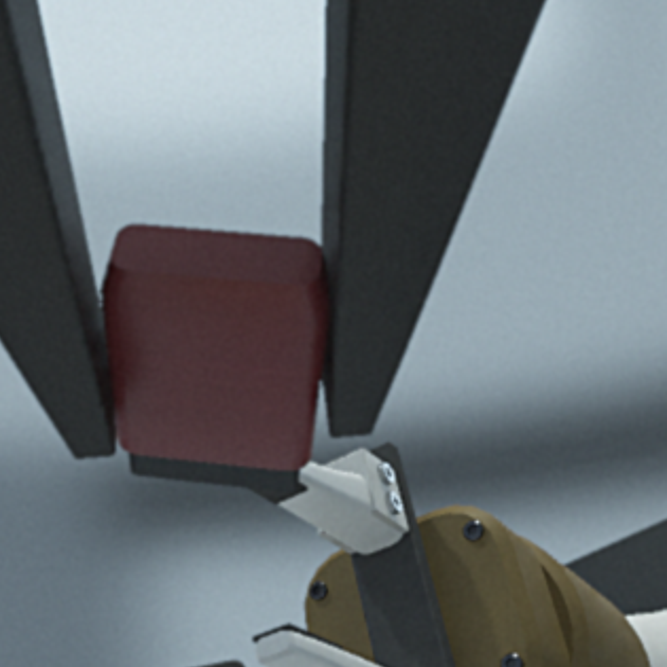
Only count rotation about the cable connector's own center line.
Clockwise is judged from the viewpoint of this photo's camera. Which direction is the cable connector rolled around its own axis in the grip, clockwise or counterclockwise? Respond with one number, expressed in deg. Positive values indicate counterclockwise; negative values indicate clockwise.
-11

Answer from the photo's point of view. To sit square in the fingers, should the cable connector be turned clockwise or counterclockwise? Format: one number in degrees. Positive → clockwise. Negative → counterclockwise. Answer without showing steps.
-11

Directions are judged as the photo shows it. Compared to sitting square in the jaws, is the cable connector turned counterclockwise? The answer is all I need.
No

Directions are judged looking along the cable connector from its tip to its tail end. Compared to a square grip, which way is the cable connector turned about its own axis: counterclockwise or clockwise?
Counterclockwise
